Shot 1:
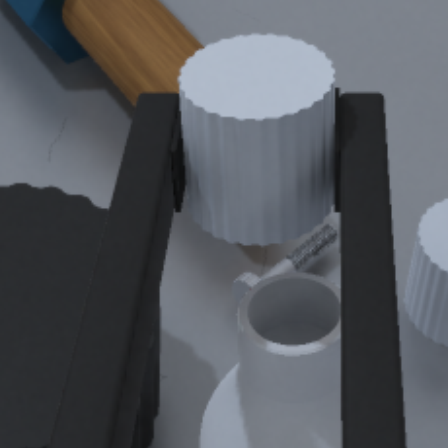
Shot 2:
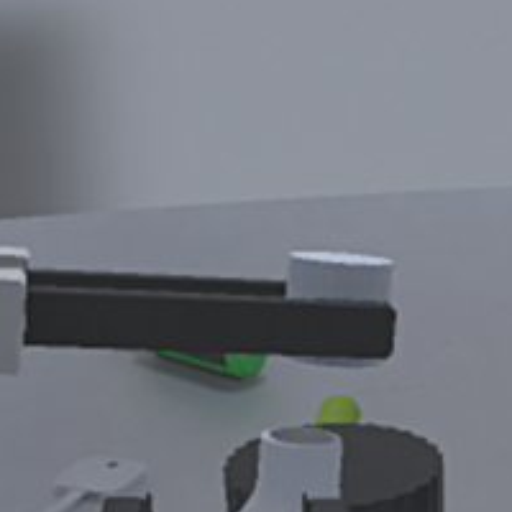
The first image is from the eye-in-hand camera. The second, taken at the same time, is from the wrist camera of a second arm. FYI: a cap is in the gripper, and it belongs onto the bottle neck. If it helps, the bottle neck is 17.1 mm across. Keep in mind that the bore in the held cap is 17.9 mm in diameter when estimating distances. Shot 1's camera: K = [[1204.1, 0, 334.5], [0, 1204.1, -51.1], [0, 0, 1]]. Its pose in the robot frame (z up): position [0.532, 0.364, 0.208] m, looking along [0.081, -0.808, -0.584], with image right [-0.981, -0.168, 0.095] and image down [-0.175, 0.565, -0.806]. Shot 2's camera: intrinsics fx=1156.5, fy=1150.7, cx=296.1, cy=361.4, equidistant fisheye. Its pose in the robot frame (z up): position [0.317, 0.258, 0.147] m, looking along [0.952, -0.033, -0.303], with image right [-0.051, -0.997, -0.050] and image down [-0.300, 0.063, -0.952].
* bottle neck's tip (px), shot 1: (294, 310)
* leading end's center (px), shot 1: (261, 196)
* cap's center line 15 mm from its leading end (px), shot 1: (258, 112)
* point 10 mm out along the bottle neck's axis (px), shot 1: (293, 258)
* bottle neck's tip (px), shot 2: (301, 436)
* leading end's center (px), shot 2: (332, 357)
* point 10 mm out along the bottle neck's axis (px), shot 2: (305, 390)
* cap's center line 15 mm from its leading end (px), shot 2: (338, 288)
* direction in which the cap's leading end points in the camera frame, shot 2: [-0.08, 0.98, 0.18]
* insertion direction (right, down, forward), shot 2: [-0.08, 0.98, 0.18]
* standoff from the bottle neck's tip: 16.2 mm
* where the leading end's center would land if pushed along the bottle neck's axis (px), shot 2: (326, 431)
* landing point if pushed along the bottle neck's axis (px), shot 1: (264, 279)

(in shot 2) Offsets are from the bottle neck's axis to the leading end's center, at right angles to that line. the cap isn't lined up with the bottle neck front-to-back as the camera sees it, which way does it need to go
forward, toward the camera

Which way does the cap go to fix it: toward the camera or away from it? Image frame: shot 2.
Toward the camera, 6.3 mm.

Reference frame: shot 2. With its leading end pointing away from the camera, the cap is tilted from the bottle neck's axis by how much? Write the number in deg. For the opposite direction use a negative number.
0

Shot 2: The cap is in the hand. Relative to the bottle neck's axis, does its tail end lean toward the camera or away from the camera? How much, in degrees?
0°

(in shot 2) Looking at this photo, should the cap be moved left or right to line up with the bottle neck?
It should be moved left.

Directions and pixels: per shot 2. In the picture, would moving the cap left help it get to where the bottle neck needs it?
Yes

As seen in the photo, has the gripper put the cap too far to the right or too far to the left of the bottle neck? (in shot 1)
It has put it too far to the left.

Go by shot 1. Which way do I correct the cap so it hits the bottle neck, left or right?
right
